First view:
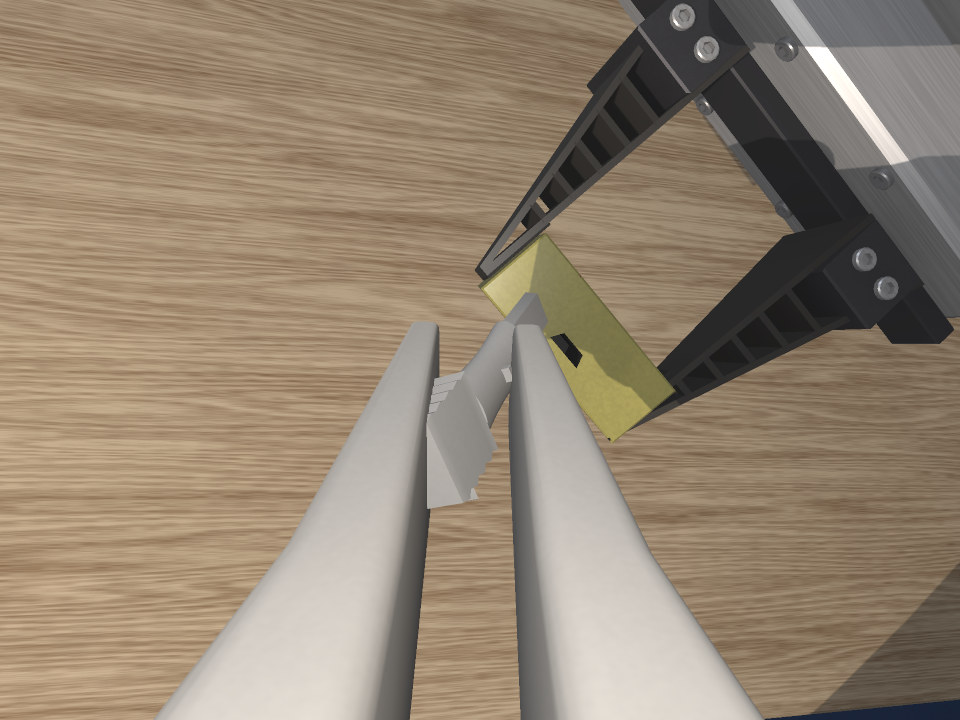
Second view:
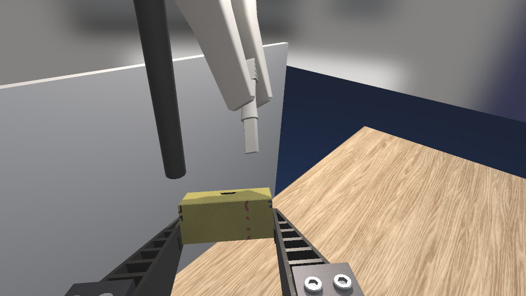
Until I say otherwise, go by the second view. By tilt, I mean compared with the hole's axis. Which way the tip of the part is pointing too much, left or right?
It points too much to the left.
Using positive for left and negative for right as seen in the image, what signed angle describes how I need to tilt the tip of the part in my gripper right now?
-1.7°
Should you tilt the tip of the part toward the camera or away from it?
away
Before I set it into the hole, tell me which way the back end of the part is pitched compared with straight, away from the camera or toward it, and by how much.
Away from the camera by 26.6°
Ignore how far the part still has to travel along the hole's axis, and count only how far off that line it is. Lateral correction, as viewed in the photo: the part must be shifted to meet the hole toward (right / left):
Left
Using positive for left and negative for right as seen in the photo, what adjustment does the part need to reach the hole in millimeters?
+12.6 mm
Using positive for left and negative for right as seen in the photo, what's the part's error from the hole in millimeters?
-12.6 mm
